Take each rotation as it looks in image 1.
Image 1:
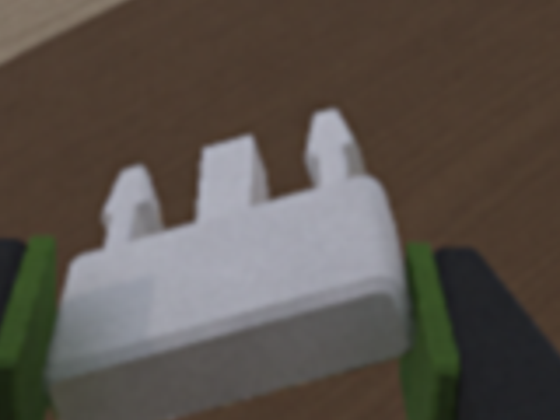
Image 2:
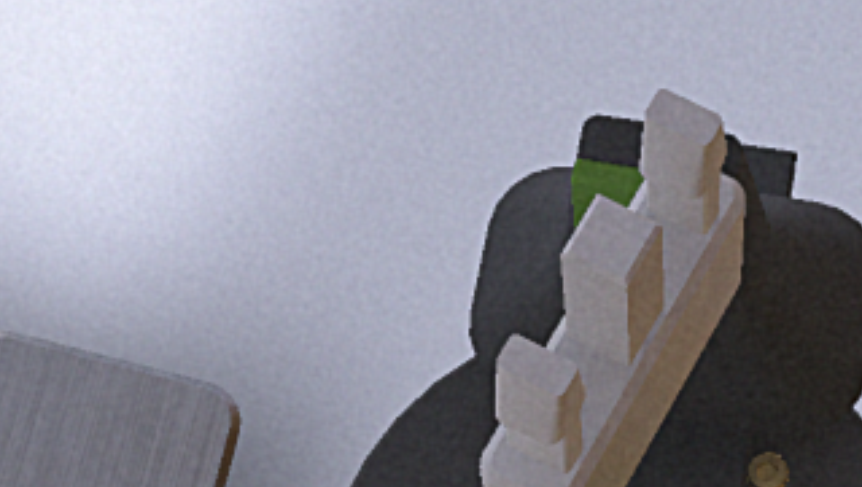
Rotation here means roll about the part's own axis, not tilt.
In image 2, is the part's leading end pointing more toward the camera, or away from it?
Toward
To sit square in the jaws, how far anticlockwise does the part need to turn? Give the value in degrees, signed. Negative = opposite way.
-19
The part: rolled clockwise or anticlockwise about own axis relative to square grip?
Anticlockwise
